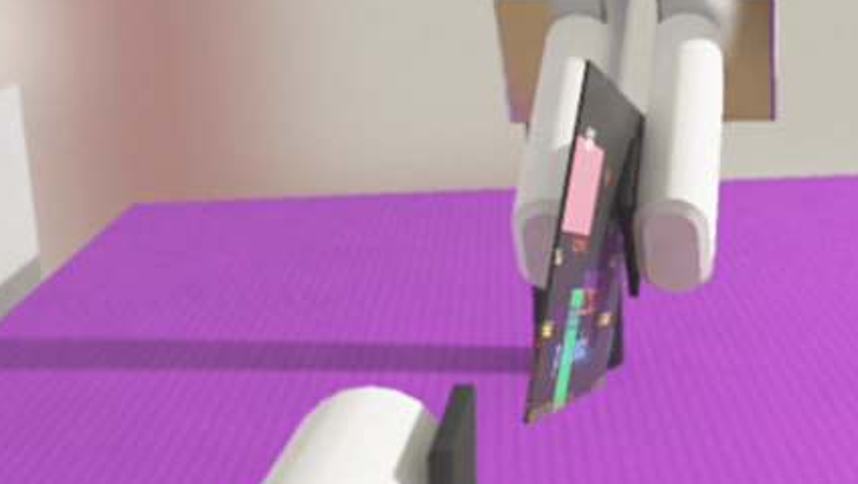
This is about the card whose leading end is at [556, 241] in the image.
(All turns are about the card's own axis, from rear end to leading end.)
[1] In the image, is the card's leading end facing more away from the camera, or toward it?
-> toward

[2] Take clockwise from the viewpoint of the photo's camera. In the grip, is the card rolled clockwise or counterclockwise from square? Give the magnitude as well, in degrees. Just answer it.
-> 9.9° clockwise

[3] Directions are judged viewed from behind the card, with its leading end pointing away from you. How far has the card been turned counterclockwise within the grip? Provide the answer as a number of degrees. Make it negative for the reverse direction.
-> 9.9
